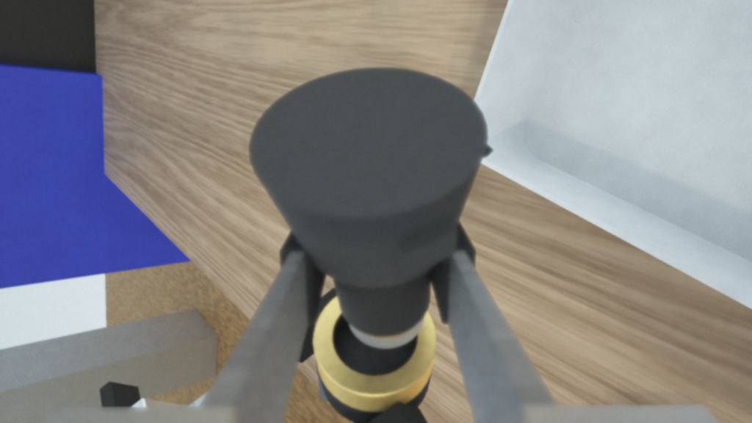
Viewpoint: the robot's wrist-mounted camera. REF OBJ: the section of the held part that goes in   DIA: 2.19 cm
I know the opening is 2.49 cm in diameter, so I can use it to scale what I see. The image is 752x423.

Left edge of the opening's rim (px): (332, 334)
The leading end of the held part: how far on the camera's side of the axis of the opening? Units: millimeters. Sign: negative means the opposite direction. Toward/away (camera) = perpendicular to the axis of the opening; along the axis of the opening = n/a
-2.9
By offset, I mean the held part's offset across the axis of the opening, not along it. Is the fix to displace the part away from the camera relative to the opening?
No
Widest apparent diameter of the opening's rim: 85 px
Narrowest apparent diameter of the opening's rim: 77 px
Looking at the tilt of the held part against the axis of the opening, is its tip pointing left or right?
Right
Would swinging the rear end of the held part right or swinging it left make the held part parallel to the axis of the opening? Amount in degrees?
Right, 3.7°
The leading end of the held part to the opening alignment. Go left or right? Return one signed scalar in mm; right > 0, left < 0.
-3.3
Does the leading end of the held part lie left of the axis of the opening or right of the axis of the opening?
Right
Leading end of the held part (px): (386, 314)
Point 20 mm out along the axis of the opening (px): (374, 296)
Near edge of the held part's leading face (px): (386, 348)
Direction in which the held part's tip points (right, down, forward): [0.07, 0.67, 0.74]
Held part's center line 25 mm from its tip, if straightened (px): (387, 262)
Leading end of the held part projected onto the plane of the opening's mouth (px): (386, 325)
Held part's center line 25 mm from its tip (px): (380, 262)
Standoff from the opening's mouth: 6.2 mm
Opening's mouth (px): (374, 334)
